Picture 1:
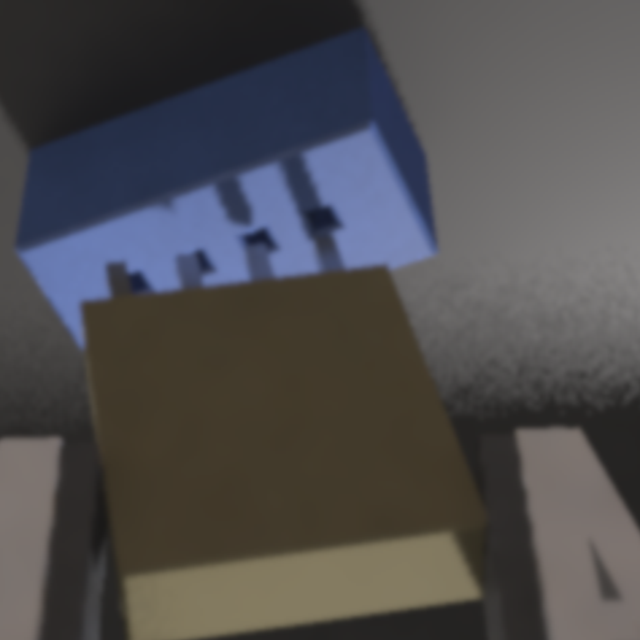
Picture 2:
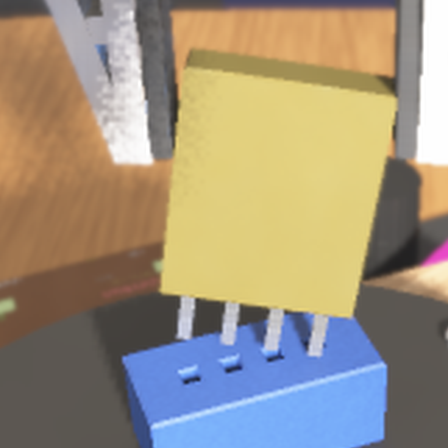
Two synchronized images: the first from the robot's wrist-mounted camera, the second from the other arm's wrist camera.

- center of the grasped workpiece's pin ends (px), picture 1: (220, 258)
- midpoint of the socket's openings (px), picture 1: (226, 253)
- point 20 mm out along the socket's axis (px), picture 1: (223, 448)
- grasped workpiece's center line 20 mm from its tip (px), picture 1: (266, 432)
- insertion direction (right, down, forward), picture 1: [0.00, -0.60, 0.80]
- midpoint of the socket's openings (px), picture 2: (252, 358)
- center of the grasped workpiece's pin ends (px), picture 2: (249, 343)
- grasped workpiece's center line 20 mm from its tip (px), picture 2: (272, 192)
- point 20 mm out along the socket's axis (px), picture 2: (244, 216)
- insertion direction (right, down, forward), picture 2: [0.03, 0.74, 0.67]
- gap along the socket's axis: 2 mm
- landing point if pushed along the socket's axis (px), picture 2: (249, 353)
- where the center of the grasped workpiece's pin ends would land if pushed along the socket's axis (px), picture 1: (220, 244)
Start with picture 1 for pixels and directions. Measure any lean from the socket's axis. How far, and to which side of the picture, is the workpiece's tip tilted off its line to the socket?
9° to the left
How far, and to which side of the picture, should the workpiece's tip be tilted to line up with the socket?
9° to the right
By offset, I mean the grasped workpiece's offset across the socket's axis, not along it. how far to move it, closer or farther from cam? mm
farther, 1 mm
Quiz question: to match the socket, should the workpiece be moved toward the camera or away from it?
Away from it
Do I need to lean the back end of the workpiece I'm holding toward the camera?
No.
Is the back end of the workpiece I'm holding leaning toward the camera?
Yes.
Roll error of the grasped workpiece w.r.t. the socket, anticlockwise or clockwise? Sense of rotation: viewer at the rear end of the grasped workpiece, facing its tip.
clockwise
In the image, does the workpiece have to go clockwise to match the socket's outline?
No.
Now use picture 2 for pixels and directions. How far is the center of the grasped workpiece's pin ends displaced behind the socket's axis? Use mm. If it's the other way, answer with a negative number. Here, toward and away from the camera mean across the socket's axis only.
1
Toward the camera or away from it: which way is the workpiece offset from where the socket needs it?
Away
